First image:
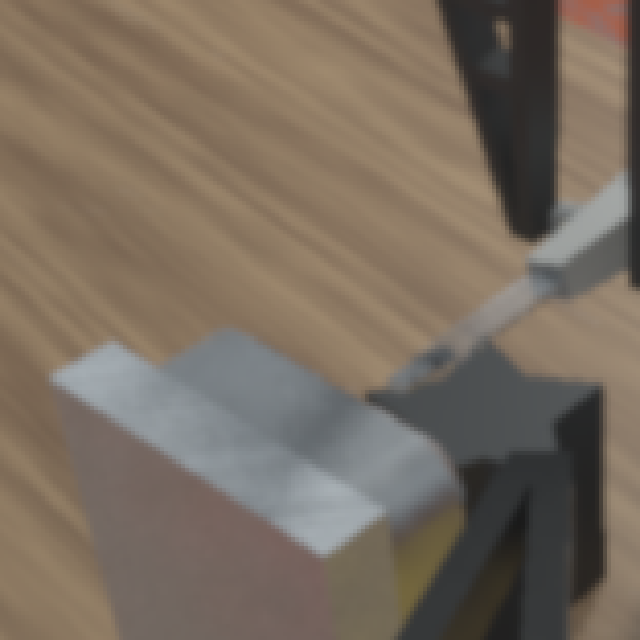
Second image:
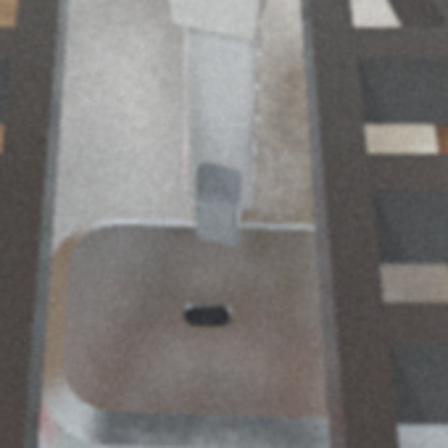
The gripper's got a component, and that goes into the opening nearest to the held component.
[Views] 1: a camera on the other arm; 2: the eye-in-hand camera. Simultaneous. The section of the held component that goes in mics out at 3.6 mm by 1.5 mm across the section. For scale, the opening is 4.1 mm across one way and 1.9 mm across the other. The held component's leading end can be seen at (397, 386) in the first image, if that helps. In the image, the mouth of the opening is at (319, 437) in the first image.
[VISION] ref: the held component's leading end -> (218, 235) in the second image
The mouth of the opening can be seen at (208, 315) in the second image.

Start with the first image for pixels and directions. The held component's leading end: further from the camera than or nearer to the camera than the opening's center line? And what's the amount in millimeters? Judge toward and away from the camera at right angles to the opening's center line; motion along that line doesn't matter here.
0.0 mm
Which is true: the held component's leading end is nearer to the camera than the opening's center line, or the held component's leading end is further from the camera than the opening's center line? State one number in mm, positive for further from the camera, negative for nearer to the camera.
0.0
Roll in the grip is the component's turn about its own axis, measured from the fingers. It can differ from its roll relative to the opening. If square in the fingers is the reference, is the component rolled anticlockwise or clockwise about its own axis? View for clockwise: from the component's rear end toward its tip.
Clockwise
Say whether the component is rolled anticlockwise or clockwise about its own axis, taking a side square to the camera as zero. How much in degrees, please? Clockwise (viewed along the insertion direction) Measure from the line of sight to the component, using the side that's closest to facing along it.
Can't tell exactly from this view: somewhere between 13° clockwise and 46° anticlockwise. I'd look again from closer, or from another side.
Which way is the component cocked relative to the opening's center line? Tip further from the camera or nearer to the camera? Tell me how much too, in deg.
Nearer, 3°
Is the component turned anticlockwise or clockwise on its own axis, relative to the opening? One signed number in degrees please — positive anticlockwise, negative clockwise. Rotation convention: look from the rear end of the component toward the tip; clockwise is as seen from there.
-17
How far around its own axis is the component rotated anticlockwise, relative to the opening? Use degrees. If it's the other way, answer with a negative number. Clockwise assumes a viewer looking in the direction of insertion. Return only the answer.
-17
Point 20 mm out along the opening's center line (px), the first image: (447, 351)
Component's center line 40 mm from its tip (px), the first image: (611, 236)
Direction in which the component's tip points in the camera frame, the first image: [-0.60, 0.50, -0.62]
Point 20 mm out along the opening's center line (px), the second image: (223, 175)
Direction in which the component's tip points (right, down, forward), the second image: [0.00, 0.77, 0.64]
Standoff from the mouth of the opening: 11.8 mm
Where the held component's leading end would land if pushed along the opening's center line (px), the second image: (209, 315)
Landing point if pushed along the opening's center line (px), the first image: (319, 437)
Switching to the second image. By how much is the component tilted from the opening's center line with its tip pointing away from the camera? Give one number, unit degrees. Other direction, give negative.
-1
